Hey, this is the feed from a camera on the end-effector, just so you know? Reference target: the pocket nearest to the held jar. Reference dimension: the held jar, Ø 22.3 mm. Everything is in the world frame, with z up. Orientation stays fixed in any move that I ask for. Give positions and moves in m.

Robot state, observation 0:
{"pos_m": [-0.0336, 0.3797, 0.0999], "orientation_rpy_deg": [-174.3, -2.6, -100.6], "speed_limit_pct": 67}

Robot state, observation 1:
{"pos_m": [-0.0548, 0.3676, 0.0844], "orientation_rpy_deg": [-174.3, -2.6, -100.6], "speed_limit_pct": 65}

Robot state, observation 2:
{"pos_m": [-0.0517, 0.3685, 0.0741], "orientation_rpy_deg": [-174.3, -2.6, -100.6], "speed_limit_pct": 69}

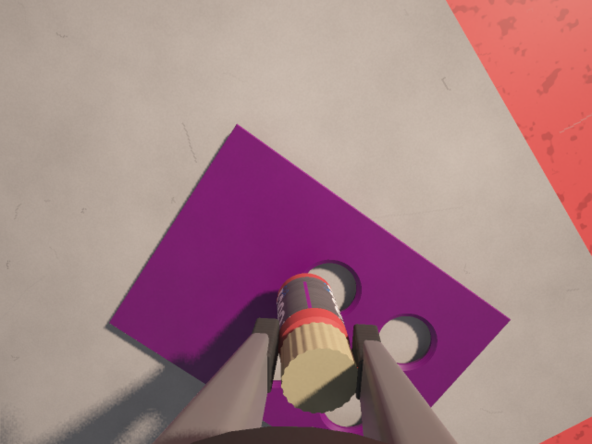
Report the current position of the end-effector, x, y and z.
[-0.0517, 0.3685, 0.0741]
